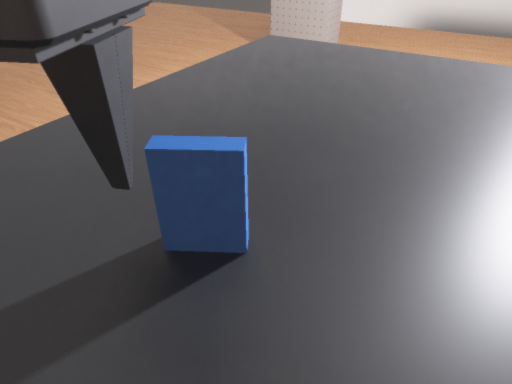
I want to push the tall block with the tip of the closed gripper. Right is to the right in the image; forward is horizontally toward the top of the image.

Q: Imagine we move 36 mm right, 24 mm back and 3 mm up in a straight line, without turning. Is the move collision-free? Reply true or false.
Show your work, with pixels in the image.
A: Path of the gripper's tip: [122, 187] to [172, 206]
Height above the table: 39 mm to 42 mm
After 16 mm, a finger hits the tall block at [151, 137].
Answer: false
